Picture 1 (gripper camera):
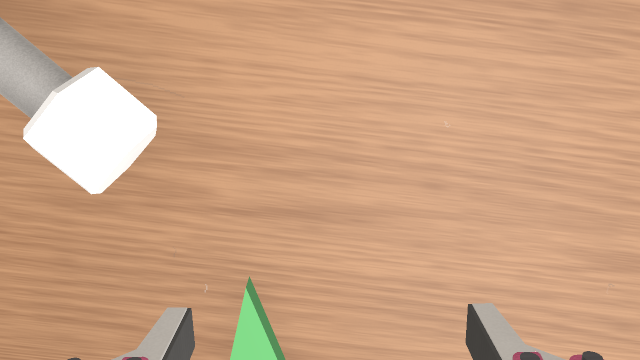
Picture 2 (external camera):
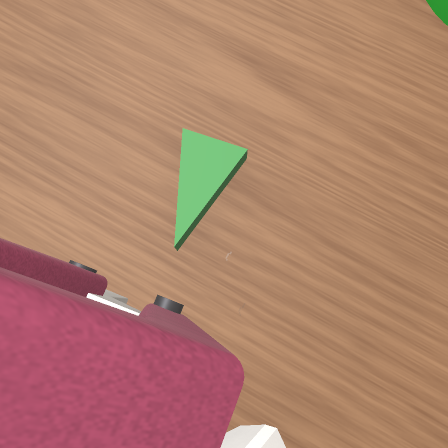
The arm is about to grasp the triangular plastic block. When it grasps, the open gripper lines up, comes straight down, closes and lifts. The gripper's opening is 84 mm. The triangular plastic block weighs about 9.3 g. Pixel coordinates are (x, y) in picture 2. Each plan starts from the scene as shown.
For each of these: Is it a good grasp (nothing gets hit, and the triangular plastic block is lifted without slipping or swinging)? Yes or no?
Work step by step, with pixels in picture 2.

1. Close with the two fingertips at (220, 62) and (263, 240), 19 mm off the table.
Way in: clear.
Between the pads: nothing. They close 6 mm short of it.
Answer: No

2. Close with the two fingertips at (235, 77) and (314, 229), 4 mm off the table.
Way in: clear.
Between the pads: nothing. They close 6 mm to the side of it.
Answer: No
